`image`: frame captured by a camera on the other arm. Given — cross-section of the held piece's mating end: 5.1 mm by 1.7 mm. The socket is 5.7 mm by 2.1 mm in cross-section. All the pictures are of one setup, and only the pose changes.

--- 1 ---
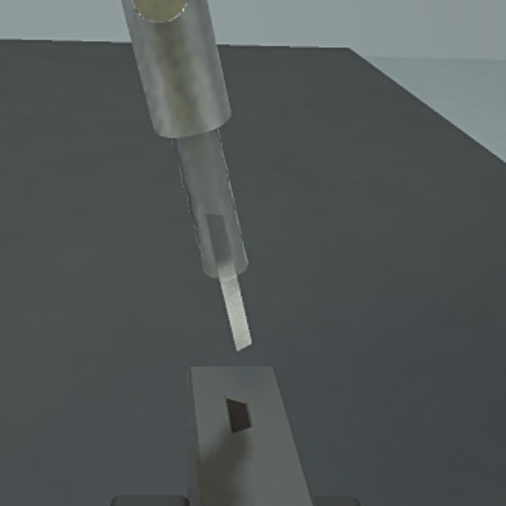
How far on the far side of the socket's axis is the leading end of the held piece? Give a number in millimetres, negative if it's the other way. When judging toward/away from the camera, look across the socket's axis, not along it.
0.0

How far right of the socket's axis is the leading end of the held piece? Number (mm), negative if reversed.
0.2

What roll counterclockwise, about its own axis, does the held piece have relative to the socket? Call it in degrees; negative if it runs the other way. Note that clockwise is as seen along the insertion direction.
0

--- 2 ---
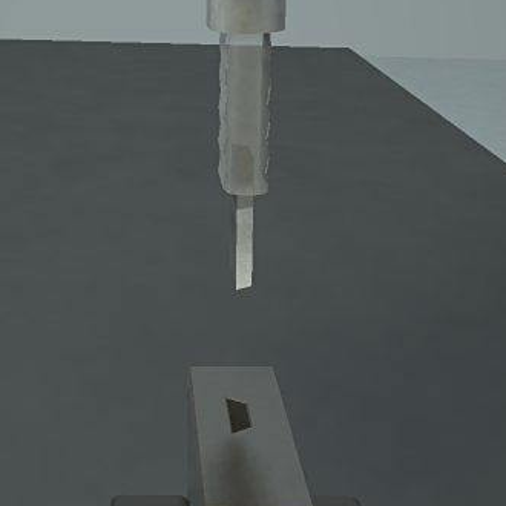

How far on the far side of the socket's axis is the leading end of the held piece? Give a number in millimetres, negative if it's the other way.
0.0

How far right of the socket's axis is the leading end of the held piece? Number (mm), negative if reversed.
0.0

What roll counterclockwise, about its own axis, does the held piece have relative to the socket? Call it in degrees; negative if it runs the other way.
0

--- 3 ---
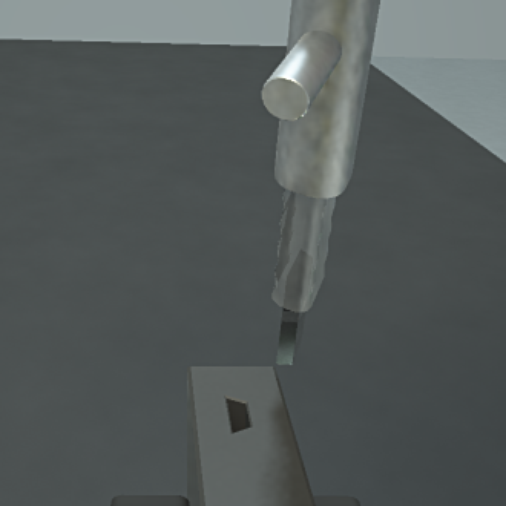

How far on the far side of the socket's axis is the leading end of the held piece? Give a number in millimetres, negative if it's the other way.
10.2

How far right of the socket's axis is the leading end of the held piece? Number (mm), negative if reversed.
5.6

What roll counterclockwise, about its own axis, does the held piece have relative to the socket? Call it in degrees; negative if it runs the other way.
-28

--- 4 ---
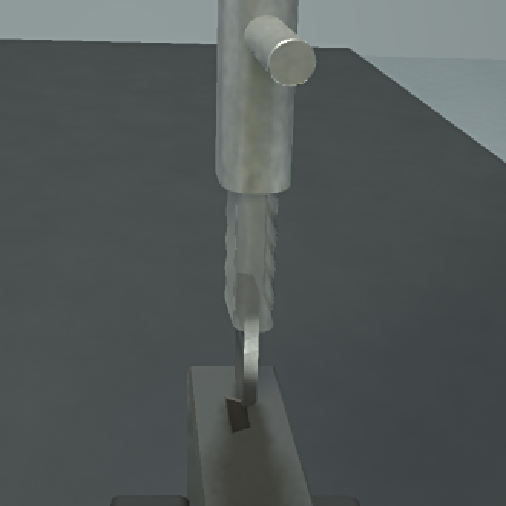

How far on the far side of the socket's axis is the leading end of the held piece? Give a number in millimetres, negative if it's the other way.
3.3

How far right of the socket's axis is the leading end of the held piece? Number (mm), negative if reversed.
0.7

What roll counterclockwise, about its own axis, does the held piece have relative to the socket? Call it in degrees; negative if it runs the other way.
3

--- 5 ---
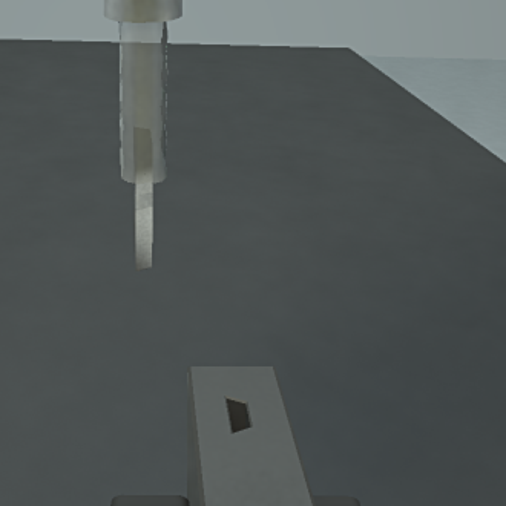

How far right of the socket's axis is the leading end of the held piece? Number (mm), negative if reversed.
-10.3

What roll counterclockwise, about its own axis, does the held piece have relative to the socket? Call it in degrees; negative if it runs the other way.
3

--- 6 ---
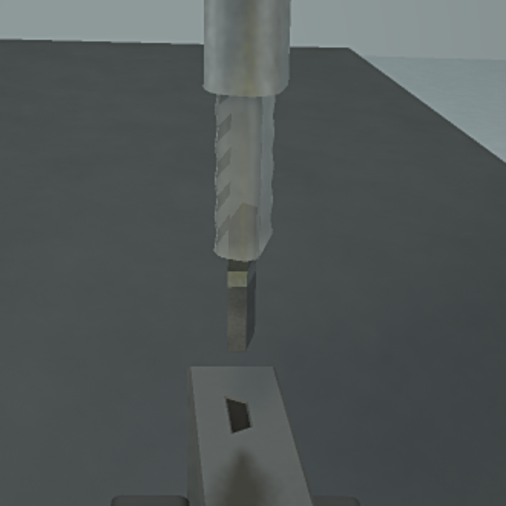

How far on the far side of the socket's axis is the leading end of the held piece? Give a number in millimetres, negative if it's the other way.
-3.6

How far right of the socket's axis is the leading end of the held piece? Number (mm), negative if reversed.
0.2

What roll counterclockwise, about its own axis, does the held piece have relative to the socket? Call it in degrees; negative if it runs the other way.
-23

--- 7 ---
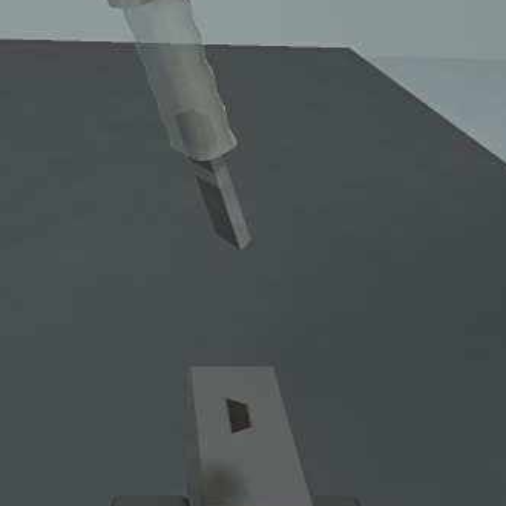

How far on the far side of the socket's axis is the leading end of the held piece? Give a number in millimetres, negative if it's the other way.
-1.5

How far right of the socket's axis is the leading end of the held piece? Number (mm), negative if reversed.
-0.7

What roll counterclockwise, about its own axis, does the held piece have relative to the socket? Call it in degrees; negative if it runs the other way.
24

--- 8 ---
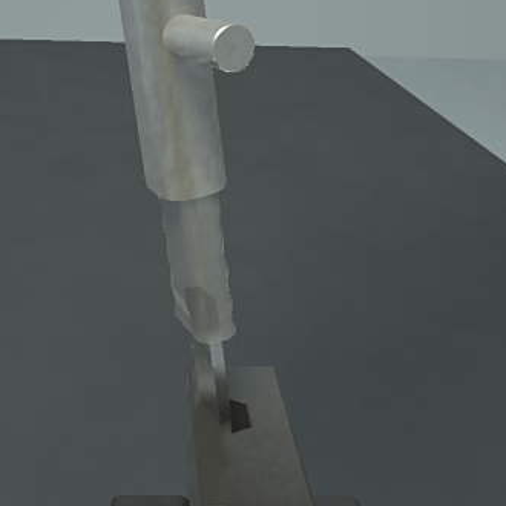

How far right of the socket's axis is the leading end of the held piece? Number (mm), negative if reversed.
-2.4

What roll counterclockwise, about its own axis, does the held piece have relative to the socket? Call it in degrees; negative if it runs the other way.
22
